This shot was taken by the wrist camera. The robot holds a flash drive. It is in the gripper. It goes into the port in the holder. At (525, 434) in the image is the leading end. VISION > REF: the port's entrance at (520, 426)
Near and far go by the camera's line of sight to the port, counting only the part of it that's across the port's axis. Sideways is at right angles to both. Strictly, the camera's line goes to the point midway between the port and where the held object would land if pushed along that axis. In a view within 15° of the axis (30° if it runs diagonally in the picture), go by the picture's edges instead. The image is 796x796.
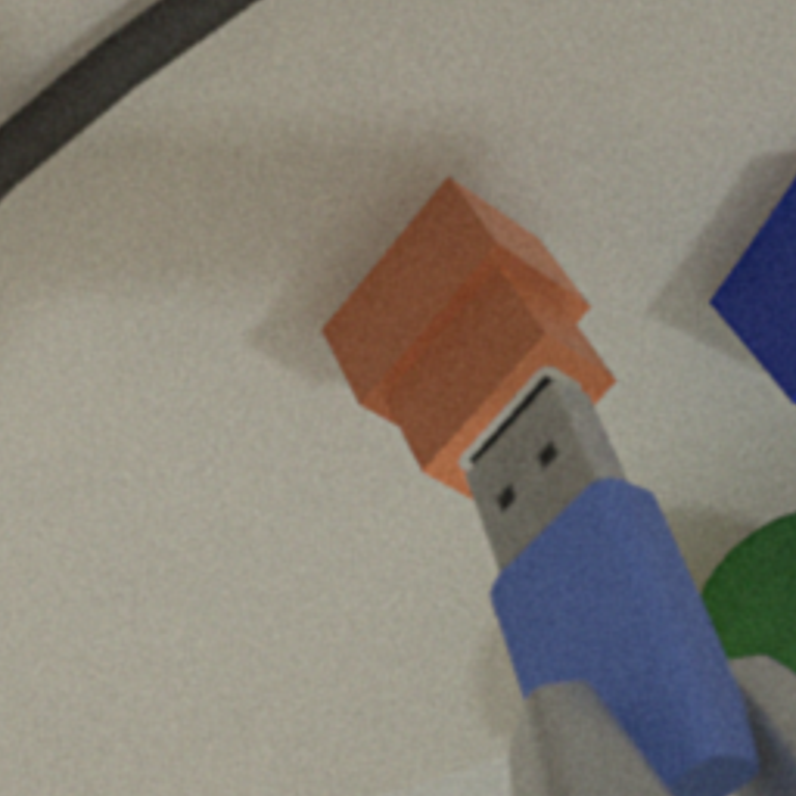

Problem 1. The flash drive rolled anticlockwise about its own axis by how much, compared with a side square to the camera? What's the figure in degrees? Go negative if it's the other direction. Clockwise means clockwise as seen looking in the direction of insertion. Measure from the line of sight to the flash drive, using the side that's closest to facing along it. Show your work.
Across its leading end, its midline runs from (481, 481) to (571, 385)
Square to the camera, that would run from (460, 463) to (590, 404)
So it's rolled about 33° anticlockwise
Answer: 33
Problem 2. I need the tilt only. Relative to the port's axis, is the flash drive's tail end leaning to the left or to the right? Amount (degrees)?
7° left
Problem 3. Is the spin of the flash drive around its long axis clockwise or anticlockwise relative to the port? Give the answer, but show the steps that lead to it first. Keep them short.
Across its leading end, its midline runs from (481, 481) to (571, 385)
Matched to the port, that would run from (475, 478) to (576, 388)
So it's rolled about 7° anticlockwise
Answer: anticlockwise
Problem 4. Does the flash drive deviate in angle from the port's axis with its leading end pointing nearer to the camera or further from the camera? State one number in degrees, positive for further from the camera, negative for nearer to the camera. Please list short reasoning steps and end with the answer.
Leading end at (525, 434)
30 mm back along its center line: (640, 730)
If it were straight, that would be at (674, 687)
The difference has a component of 22.1 px further from the camera
At about 7.96 px/mm, that's 22.1 / 7.96 = 2.8 mm
Its tail end leans asin(2.8 / 30) = 5° that way, so its leading end points nearer to the camera
Answer: -5
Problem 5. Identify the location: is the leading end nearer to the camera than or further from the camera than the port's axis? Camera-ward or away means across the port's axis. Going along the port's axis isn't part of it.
nearer
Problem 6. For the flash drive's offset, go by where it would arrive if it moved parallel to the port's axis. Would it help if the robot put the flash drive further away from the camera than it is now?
Yes
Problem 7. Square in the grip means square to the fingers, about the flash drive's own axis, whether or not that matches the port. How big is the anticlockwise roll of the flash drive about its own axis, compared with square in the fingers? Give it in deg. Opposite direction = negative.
-24
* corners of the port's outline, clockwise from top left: (545, 373), (573, 392), (496, 477), (467, 460)
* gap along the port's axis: 24.0 mm
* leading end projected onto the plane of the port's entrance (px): (431, 283)
